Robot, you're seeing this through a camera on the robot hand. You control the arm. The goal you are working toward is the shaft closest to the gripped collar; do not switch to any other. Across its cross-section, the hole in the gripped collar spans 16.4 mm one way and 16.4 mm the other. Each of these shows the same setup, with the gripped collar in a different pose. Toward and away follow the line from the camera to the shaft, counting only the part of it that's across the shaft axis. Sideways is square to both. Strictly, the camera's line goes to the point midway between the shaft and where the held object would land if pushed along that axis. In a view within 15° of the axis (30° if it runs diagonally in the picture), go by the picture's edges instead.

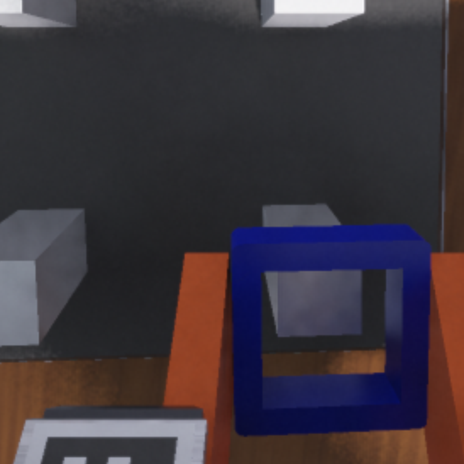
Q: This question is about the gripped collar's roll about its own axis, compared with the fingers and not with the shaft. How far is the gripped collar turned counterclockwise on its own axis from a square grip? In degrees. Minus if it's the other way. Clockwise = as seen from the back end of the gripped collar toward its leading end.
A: 0

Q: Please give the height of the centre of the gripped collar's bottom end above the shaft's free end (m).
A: 0.0067

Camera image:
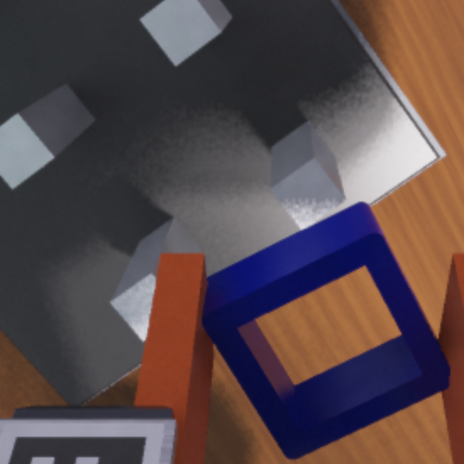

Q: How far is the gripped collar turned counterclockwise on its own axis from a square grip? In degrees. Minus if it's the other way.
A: +27

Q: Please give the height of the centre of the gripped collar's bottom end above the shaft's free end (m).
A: 0.0695

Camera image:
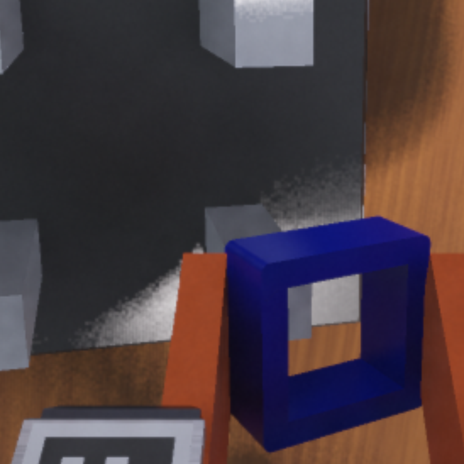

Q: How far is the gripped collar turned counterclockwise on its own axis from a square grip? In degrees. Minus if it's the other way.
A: 0

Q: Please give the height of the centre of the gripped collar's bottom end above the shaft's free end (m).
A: 0.0226

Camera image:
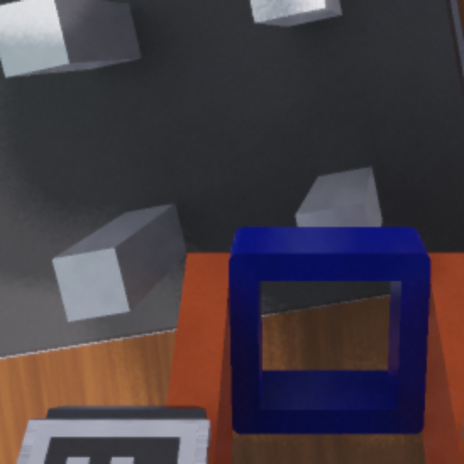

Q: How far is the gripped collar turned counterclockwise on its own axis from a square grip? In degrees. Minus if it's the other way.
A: 0

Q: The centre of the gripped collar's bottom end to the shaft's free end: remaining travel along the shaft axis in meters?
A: Hard to tell when looking along the axis: about 0.0250 to 0.0400 m. A side view would settle it.

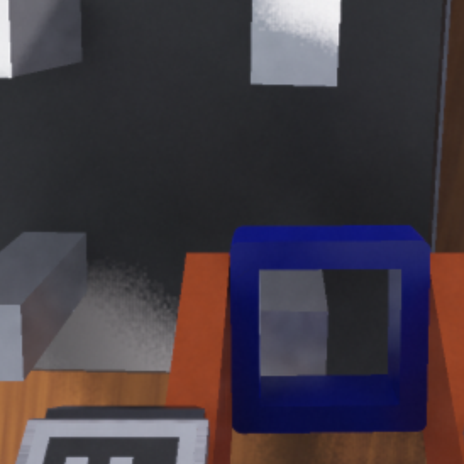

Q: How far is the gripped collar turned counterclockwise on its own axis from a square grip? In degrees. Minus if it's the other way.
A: 0

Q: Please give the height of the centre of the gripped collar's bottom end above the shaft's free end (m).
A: 0.0108

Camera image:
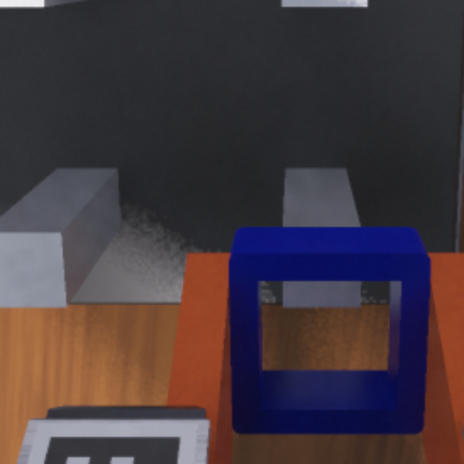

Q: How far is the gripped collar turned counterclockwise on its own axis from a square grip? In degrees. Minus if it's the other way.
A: 0

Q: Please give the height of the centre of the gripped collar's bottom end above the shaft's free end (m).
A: 0.0150

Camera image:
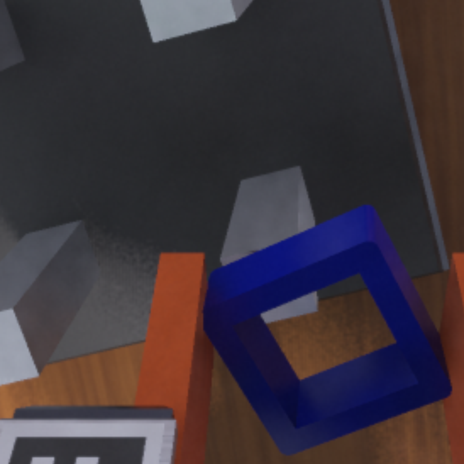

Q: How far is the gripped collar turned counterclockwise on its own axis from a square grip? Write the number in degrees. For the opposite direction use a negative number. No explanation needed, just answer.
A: +27

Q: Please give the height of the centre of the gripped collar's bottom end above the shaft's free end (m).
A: 0.0134

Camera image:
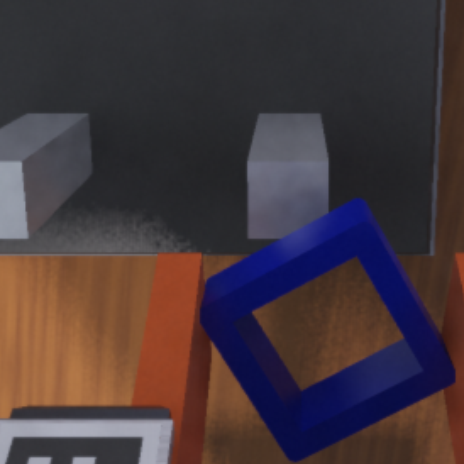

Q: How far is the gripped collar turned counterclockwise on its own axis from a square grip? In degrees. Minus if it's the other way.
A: +30

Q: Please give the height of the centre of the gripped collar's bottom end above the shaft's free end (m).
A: 0.0153
